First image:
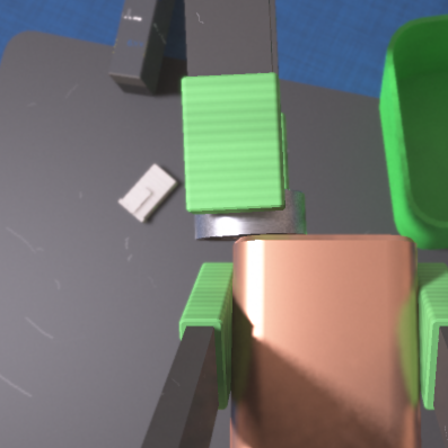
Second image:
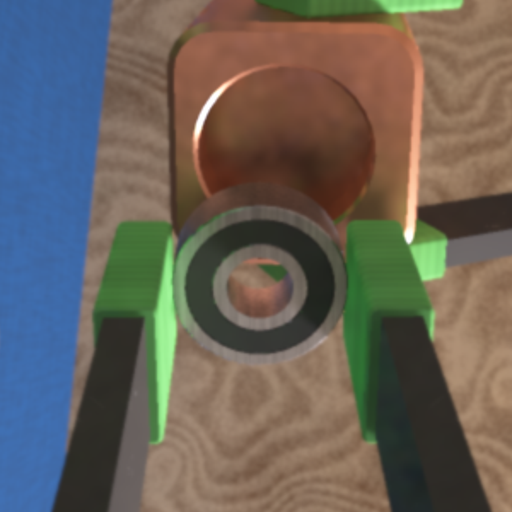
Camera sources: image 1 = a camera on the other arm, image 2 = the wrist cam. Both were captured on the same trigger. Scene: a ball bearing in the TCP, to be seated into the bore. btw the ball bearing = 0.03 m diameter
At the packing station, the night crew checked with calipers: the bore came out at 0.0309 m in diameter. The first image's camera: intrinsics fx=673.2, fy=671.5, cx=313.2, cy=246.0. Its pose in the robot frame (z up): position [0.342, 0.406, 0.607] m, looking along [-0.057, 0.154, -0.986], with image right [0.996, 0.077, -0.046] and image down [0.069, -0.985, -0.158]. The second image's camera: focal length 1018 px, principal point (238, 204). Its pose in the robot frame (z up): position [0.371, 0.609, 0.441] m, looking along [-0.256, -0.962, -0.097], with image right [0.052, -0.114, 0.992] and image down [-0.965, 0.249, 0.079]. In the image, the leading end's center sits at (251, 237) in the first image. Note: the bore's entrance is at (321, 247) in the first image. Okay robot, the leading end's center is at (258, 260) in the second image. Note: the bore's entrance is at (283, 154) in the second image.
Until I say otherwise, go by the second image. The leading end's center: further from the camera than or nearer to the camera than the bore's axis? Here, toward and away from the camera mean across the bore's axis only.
further
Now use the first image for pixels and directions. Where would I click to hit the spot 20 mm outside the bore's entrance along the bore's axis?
(321, 173)
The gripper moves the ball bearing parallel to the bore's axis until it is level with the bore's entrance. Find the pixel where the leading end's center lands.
(251, 249)
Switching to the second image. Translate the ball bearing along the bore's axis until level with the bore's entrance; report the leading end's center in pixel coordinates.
(260, 253)
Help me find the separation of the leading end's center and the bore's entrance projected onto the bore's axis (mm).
3.3 mm
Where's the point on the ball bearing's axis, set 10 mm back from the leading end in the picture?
(259, 285)
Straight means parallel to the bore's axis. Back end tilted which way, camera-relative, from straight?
Away from the camera.
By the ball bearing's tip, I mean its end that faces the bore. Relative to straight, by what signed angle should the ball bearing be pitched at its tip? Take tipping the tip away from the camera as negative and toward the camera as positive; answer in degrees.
-2°
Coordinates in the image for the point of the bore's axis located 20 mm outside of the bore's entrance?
(277, 189)
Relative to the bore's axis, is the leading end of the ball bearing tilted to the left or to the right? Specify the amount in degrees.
left, 6 deg
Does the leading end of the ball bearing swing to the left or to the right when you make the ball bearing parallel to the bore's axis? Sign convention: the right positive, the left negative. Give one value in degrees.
6
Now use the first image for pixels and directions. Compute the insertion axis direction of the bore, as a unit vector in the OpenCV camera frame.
[0.00, 0.99, -0.13]
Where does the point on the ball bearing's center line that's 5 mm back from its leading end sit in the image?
(250, 219)
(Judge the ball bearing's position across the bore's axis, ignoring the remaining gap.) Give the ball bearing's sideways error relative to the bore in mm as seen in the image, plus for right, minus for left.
-18.8 mm
